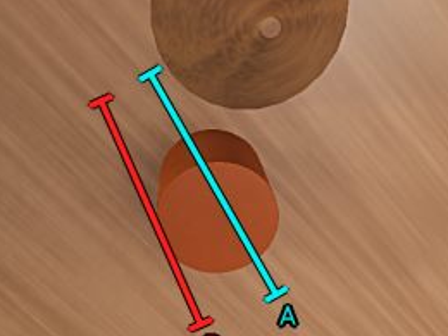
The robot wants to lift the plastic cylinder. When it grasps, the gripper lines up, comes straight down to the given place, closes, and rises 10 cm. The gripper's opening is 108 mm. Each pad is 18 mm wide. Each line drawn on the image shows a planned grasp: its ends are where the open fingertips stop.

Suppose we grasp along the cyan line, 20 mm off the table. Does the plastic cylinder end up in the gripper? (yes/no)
yes
